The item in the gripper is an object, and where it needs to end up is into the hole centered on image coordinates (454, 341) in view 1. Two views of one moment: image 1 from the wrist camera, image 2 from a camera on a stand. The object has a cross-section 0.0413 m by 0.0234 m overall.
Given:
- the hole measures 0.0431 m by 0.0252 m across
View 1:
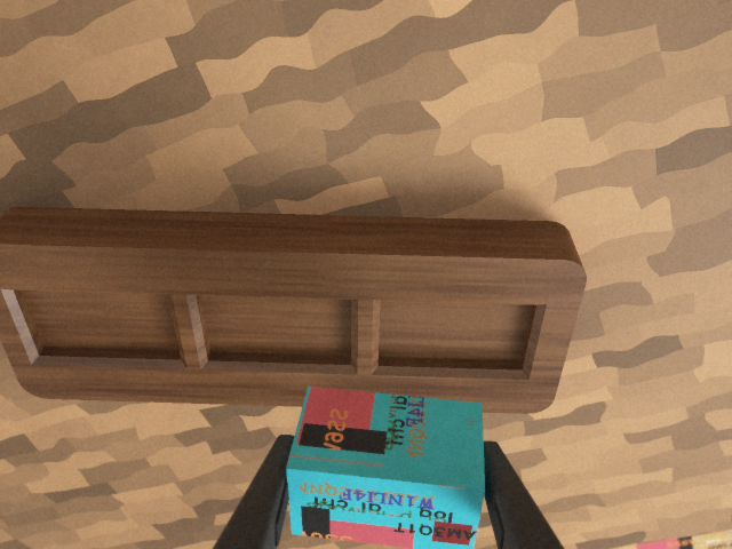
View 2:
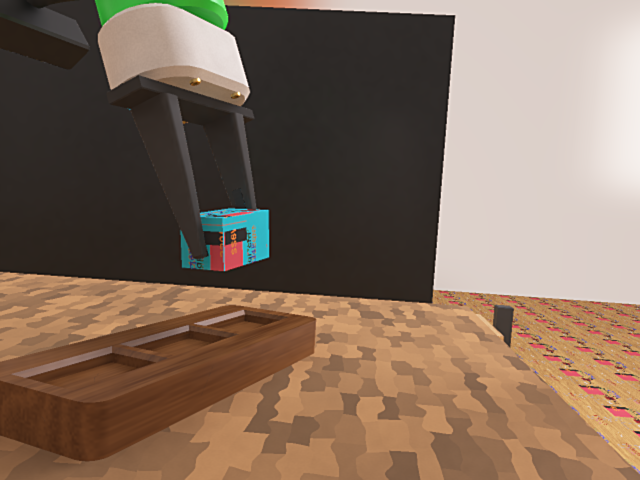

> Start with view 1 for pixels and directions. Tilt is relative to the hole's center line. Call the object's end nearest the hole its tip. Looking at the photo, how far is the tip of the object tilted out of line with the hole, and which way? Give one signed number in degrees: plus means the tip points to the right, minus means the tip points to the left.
5°
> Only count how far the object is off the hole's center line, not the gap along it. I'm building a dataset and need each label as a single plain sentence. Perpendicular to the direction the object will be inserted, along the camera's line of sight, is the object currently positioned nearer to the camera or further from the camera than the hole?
It is positioned nearer to the camera.
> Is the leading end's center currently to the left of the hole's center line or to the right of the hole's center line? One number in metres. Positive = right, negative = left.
-0.0178
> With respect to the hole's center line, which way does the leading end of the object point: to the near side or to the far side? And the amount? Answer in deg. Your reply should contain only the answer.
2° to the far side
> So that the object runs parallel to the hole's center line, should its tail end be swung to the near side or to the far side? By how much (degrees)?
2° to the far side
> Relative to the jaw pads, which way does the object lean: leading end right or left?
Right
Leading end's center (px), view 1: [392, 428]
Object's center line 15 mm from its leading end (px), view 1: [386, 478]
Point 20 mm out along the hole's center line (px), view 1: [460, 393]
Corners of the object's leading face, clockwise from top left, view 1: [307, 385], [482, 402], [471, 467], [311, 450]
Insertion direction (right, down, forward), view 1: [0.03, -0.60, 0.80]
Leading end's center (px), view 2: [227, 262]
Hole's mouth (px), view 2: [243, 320]
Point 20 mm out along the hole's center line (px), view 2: [245, 282]
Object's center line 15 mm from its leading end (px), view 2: [226, 231]
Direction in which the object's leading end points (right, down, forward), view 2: [0.00, 0.99, 0.16]
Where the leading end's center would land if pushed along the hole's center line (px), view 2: [224, 326]
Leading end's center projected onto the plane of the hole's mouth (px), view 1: [391, 339]
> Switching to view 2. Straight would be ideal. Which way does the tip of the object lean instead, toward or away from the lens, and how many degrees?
Away from the lens, 3°
